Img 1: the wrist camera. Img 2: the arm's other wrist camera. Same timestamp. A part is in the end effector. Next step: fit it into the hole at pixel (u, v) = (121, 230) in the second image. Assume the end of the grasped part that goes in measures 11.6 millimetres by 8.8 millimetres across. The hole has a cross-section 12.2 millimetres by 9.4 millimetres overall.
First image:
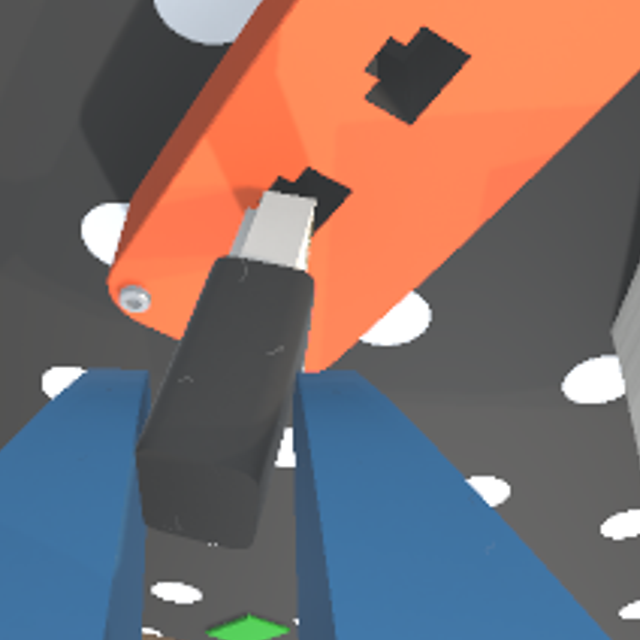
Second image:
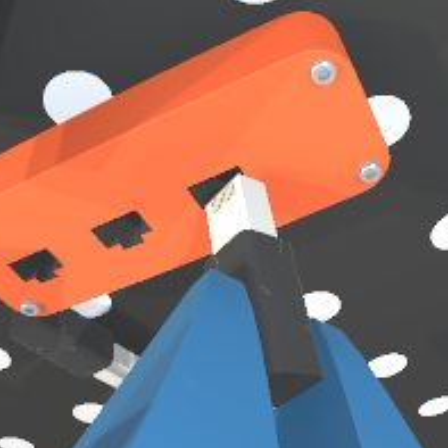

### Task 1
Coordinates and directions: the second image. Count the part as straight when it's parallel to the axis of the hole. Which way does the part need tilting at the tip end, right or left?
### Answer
Right
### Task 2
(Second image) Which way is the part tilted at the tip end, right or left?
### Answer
Left
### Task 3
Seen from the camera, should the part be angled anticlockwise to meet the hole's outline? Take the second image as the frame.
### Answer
No
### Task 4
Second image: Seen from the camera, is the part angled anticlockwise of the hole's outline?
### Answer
Yes
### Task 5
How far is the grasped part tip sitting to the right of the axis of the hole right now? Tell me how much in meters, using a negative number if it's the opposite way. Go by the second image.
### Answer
0.0243
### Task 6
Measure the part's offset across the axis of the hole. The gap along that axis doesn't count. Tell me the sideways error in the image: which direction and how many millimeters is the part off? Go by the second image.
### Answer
Right, 24.3 mm
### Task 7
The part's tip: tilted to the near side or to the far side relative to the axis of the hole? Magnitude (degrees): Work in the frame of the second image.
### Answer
8.3 degrees to the near side
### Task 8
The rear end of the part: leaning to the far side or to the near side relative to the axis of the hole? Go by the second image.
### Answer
Far side
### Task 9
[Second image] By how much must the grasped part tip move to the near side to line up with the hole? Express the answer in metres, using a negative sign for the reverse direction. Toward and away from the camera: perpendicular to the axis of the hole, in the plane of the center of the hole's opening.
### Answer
-0.0125
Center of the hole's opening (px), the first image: (416, 77)
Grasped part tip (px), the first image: (287, 229)
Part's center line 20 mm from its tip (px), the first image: (252, 334)
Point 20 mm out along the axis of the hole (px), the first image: (430, 187)
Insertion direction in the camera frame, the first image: [0.12, -0.68, 0.73]
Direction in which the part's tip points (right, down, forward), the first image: [0.26, -0.60, 0.76]
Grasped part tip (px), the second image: (234, 194)
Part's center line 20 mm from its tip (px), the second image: (251, 275)
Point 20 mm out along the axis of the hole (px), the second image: (116, 300)
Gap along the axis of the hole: 0.0024 m
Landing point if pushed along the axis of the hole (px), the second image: (233, 186)
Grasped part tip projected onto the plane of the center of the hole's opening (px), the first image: (288, 217)
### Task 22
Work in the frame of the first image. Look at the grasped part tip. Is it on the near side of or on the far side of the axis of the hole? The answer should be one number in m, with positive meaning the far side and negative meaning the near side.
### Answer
0.0220
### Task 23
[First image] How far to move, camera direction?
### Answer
22.0 mm toward the camera.
